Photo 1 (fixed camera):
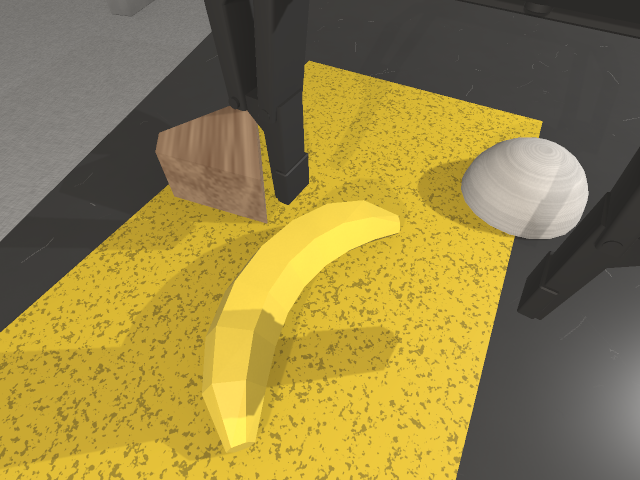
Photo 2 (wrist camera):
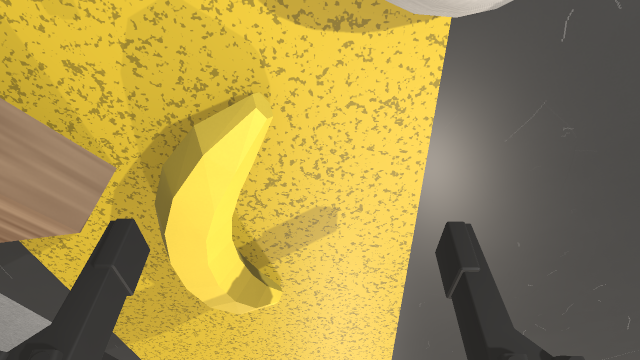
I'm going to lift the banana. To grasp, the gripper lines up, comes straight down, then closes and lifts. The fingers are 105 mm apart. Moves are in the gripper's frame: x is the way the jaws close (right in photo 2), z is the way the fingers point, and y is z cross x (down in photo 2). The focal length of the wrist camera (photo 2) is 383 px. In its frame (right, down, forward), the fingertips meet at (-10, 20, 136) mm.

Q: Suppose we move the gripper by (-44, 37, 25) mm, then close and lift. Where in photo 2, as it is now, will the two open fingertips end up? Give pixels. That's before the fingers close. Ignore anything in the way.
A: (92, 239) and (316, 241)

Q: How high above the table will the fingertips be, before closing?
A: 10 mm

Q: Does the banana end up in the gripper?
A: Yes.

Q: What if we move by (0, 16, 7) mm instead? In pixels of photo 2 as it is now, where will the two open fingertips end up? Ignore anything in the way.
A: (162, 244) and (427, 246)

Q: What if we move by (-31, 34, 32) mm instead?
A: (124, 223) and (344, 225)
